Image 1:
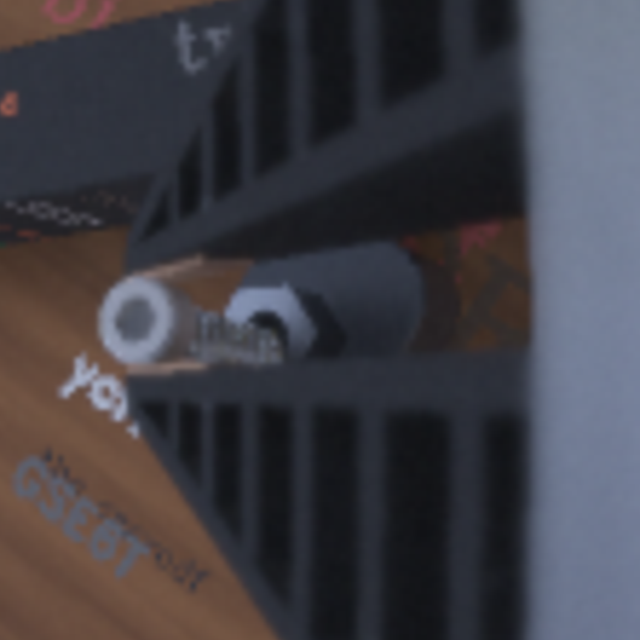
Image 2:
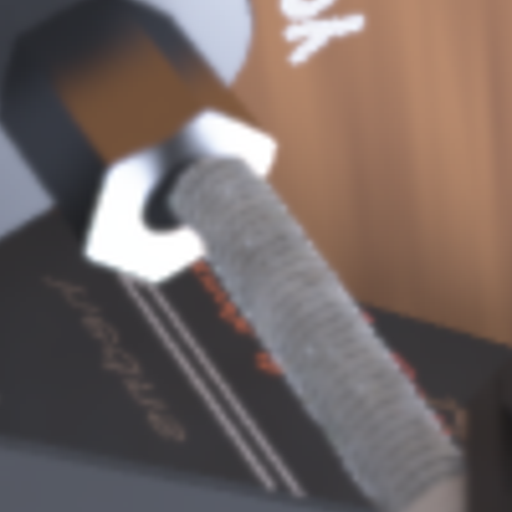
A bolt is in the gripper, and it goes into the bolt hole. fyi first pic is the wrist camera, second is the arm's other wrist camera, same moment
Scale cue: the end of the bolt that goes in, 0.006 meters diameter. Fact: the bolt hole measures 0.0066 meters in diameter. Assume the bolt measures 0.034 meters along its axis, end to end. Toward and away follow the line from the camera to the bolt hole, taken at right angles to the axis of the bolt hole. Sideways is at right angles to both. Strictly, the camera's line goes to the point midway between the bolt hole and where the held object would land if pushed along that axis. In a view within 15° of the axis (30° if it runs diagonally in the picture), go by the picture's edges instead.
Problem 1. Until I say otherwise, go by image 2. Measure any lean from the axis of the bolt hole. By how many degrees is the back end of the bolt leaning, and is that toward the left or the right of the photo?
2°, toward the left.
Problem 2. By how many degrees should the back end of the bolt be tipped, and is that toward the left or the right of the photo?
2°, toward the right.
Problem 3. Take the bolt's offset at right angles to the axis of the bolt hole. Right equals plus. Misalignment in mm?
2.1 mm
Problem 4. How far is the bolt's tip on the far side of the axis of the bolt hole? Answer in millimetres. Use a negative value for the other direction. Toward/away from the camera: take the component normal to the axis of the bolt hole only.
-0.3
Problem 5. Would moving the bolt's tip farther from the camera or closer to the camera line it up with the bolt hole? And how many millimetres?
Farther, 0.3 mm
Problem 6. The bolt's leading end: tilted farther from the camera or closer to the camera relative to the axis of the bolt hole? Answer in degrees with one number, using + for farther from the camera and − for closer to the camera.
-4
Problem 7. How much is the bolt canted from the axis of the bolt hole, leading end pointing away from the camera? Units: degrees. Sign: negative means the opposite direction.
-4
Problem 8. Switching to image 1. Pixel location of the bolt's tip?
(260, 351)
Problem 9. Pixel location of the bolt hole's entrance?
(264, 335)
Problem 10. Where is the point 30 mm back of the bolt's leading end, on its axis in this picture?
(151, 323)
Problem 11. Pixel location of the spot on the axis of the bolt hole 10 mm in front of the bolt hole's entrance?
(236, 331)
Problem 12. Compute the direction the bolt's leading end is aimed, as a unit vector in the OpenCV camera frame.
[0.49, 0.08, 0.87]
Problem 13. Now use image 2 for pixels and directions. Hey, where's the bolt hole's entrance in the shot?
(182, 198)
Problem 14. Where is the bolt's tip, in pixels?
(210, 182)
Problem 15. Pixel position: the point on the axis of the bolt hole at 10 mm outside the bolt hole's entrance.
(259, 302)
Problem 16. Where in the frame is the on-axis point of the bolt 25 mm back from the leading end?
(415, 478)
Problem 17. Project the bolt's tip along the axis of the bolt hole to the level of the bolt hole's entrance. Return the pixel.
(206, 176)
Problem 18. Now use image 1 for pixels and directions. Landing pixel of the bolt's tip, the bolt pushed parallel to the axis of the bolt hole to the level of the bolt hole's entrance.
(262, 351)
